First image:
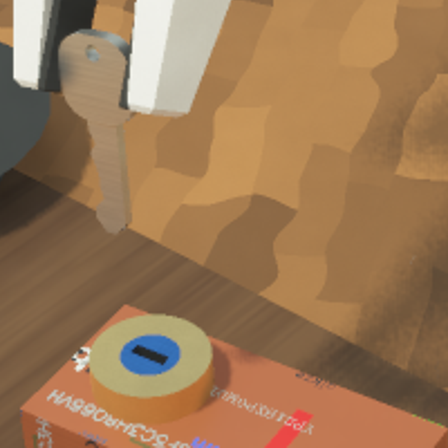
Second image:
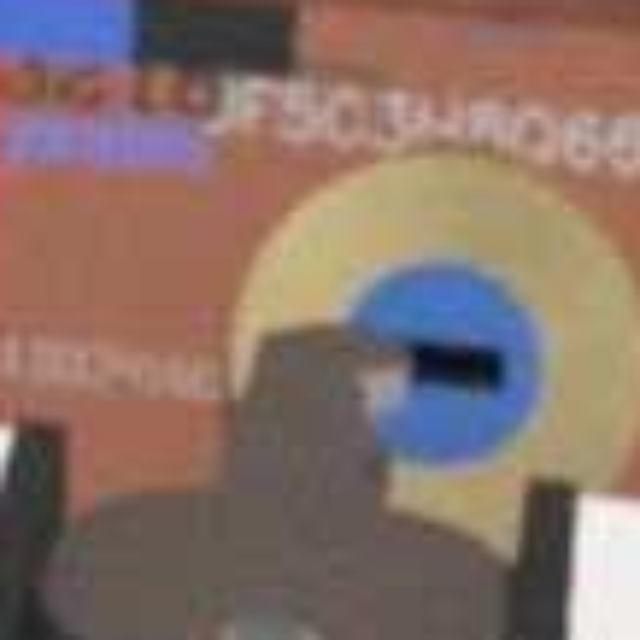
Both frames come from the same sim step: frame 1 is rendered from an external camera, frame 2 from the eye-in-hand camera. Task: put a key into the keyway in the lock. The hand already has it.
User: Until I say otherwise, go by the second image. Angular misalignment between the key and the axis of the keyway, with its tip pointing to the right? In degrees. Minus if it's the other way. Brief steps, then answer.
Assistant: Tip at [340, 344]
30 mm back along its center line: [293, 548]
If it were straight, that would be at [230, 448]
The difference has a component of 60.4 px to the right
At about 20.72 px/mm, that's 60.4 / 20.72 = 2.9 mm
Its tail end leans asin(2.9 / 30) = 6° that way, so its tip points to the left
Final answer: -6
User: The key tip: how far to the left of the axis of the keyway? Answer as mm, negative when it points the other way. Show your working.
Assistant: Tip at [340, 344], keyway at [439, 364]
Gap along the axis ≈ 42.7 mm
Pushed straight in, it lands at [445, 245]
Its miss has a component of 6.1 px to the right
Scale that way ≈ 14.09 px/mm
Offset = 6.1 / 14.09 = 0.4 mm
Final answer: -0.4
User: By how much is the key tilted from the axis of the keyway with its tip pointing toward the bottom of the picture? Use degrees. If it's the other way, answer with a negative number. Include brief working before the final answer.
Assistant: Tip at [340, 344]
30 mm back along its center line: [293, 548]
If it were straight, that would be at [230, 448]
The difference has a component of 101.0 px toward the bottom of the picture
At about 20.77 px/mm, that's 101.0 / 20.77 = 4.9 mm
Its tail end leans asin(4.9 / 30) = 9° that way, so its tip points toward the top of the picture
Final answer: -9
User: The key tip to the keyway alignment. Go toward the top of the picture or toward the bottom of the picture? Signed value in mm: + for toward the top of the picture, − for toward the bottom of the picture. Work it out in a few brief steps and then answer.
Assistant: Tip at [340, 344], keyway at [439, 364]
Gap along the axis ≈ 42.7 mm
Pushed straight in, it lands at [445, 245]
Its miss has a component of 119.1 px toward the top of the picture
Scale that way ≈ 14.09 px/mm
Offset = 119.1 / 14.09 = 8.5 mm
Final answer: -8.5
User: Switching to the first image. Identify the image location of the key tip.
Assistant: [115, 231]
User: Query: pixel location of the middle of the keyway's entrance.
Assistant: [150, 354]
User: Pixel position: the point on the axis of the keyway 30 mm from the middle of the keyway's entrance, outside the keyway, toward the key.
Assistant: [139, 255]
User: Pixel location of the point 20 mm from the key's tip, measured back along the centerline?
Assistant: [107, 150]
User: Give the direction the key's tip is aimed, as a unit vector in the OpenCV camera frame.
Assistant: [0.09, 0.95, 0.29]
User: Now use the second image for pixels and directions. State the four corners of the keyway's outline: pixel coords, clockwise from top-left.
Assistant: [375, 335], [506, 349], [503, 393], [372, 378]
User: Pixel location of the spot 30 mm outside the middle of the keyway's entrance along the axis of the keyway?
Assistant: [369, 447]
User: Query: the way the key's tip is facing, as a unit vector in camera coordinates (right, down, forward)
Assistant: [0.04, -0.25, 0.97]
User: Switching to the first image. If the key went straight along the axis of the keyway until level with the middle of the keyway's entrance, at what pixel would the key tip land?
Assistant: [131, 376]
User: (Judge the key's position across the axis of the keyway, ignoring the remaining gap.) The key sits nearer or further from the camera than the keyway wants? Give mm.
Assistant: Nearer, 6.8 mm.
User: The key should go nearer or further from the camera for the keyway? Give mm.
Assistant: Further, 6.8 mm.
